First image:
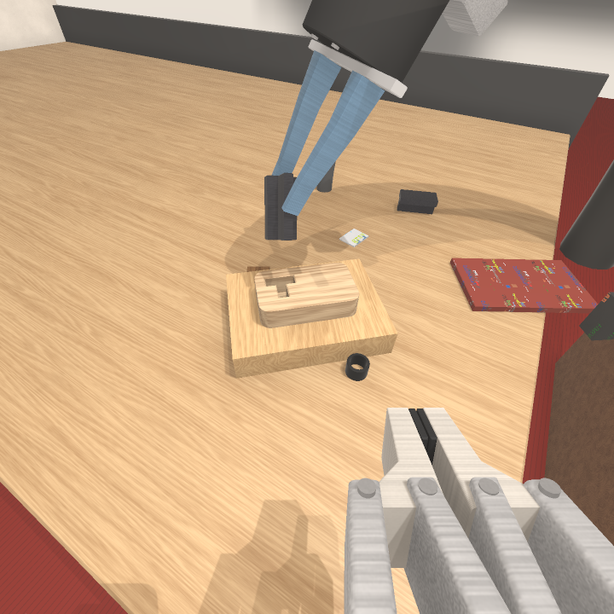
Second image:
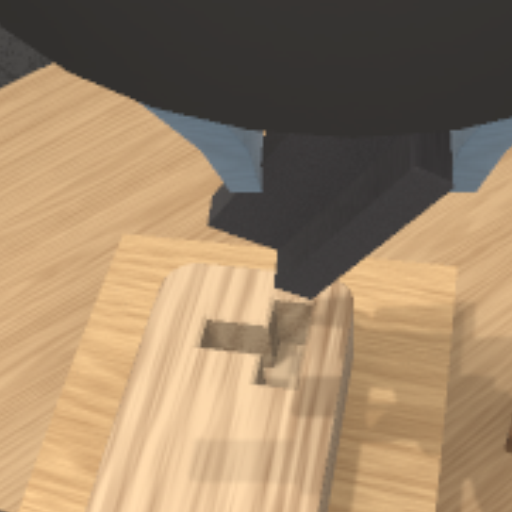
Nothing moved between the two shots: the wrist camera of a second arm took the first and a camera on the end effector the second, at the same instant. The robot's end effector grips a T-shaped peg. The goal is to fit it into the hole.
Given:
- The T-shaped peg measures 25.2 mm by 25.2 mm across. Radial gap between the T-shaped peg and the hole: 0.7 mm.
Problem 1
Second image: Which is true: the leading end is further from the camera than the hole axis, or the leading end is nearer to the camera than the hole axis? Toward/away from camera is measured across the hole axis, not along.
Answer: Nearer
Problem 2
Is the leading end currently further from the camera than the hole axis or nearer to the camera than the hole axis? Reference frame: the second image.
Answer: Nearer
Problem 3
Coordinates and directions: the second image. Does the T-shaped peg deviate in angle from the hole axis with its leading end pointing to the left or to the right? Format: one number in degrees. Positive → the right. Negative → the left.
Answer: -29
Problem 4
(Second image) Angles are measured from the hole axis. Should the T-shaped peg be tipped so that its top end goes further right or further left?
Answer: left
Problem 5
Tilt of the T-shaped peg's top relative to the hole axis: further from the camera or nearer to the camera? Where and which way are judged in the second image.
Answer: Nearer
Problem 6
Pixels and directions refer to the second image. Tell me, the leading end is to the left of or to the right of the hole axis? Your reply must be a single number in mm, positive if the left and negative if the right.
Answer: -5.5
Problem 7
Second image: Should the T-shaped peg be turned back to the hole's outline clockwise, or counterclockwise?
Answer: clockwise
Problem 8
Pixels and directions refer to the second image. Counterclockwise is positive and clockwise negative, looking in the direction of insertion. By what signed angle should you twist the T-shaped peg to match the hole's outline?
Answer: -8°
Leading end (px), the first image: [283, 240]
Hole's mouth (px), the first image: [281, 286]
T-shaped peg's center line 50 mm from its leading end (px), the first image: [283, 175]
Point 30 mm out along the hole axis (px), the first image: [280, 259]
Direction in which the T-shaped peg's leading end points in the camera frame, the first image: [-0.01, 0.98, 0.20]
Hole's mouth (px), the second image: [252, 336]
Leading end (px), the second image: [262, 231]
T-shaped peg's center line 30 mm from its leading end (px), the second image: [334, 160]
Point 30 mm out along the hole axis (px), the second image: [240, 258]
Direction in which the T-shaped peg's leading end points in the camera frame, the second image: [-0.52, 0.40, 0.75]
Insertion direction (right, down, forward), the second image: [0.00, 0.64, 0.76]
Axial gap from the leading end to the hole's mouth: 44.1 mm
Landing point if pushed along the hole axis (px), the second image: [277, 352]
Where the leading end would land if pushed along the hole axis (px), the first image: [284, 280]
